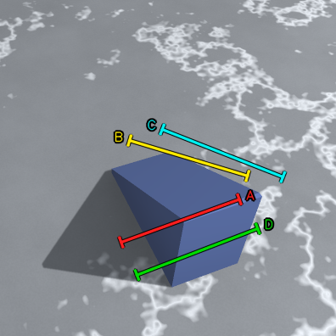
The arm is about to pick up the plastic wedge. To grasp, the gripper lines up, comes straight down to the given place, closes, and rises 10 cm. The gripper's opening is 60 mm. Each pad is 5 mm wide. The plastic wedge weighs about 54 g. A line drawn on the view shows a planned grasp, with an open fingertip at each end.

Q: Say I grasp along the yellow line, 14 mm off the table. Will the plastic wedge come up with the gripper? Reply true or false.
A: false
